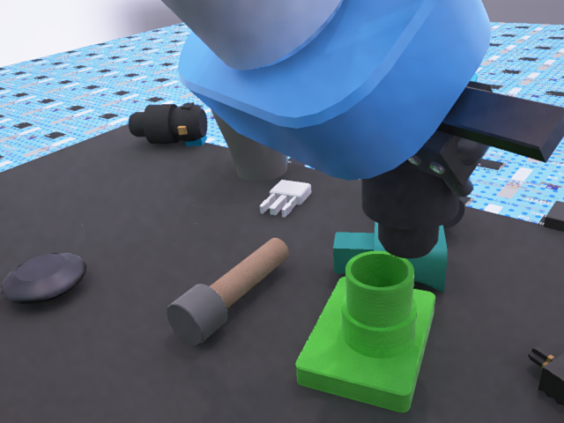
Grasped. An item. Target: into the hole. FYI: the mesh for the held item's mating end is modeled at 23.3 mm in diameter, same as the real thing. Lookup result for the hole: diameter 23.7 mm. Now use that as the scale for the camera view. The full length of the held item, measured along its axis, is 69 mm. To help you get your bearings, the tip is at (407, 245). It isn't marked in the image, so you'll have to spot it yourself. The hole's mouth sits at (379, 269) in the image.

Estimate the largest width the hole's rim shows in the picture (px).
58
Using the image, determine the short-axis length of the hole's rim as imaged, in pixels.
33
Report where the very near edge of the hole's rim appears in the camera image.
(378, 287)
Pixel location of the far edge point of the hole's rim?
(380, 253)
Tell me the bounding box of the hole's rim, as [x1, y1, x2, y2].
[350, 253, 408, 287]
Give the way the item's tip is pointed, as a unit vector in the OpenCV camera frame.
[0.08, 0.87, 0.48]
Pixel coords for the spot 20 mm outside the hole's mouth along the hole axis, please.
(380, 228)
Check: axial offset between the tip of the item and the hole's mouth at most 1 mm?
No
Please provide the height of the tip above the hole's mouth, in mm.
12.0
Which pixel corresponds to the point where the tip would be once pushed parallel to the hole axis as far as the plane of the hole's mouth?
(406, 269)
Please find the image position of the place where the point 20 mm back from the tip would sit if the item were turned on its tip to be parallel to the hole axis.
(409, 200)
